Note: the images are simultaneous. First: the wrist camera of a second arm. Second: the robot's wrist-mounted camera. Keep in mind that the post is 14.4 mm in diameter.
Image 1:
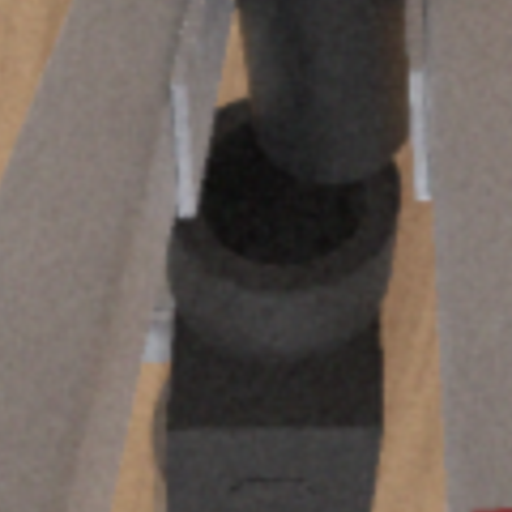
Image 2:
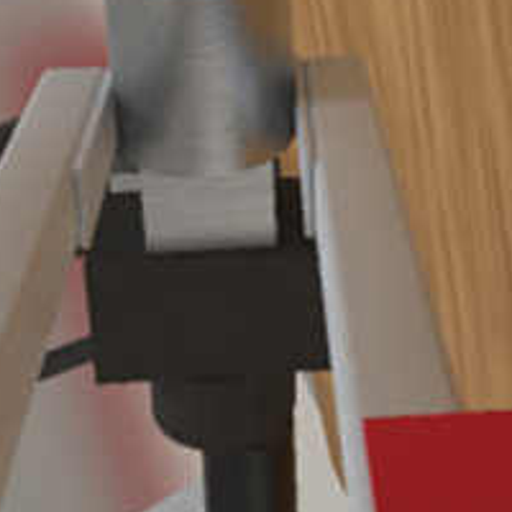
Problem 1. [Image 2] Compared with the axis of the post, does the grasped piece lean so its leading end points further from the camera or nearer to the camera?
Further

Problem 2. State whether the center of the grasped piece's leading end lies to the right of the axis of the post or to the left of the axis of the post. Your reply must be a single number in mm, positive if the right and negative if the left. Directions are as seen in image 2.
-3.2

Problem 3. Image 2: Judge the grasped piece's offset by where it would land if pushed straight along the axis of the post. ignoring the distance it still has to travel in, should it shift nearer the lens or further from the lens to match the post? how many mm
further from the lens, 4.7 mm

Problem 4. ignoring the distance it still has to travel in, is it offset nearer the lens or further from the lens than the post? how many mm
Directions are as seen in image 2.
nearer the lens, 4.7 mm
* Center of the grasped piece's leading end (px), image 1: [284, 187]
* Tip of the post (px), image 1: [334, 111]
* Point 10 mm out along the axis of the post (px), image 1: [341, 174]
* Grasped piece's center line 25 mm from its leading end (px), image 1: [275, 329]
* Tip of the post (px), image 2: [247, 420]
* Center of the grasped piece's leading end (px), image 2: [224, 400]
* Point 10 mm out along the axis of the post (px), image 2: [244, 360]
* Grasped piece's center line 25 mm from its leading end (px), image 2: [215, 253]
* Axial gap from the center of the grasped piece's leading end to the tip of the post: 6.9 mm
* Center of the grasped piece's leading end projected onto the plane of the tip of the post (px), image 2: [226, 441]
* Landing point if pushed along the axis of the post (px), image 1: [278, 144]
